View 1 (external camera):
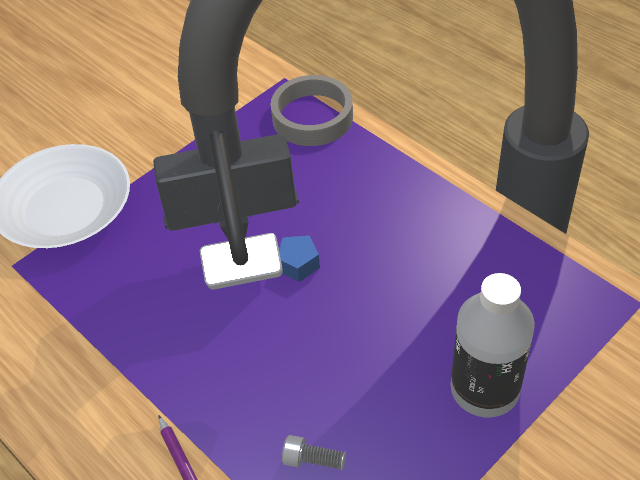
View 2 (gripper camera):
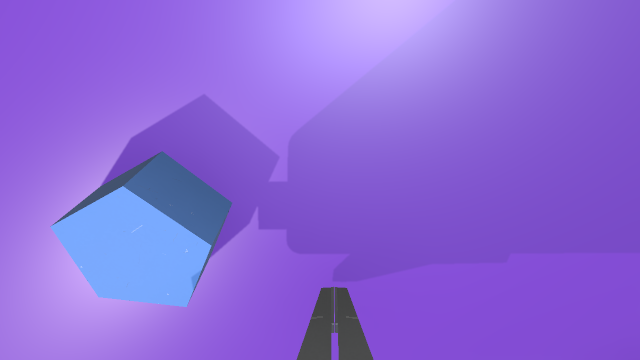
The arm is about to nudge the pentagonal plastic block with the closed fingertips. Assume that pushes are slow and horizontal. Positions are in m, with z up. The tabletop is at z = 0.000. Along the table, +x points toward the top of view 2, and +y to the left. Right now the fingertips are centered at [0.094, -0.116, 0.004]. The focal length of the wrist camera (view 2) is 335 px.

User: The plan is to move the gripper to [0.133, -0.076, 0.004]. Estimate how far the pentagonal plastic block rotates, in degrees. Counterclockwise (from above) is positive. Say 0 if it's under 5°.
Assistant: 29
